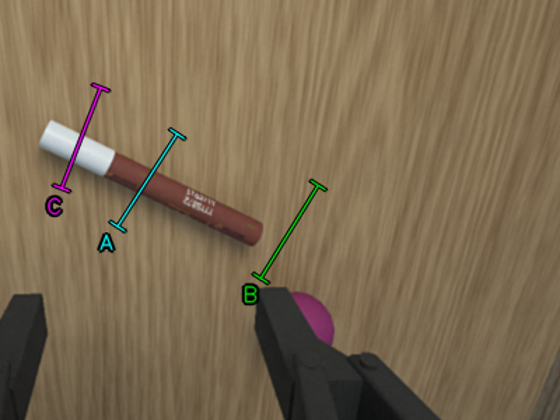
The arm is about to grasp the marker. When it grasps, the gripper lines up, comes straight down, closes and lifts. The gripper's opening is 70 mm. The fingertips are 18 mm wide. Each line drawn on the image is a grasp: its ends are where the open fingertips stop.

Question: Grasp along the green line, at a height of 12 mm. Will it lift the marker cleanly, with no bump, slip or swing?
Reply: No.
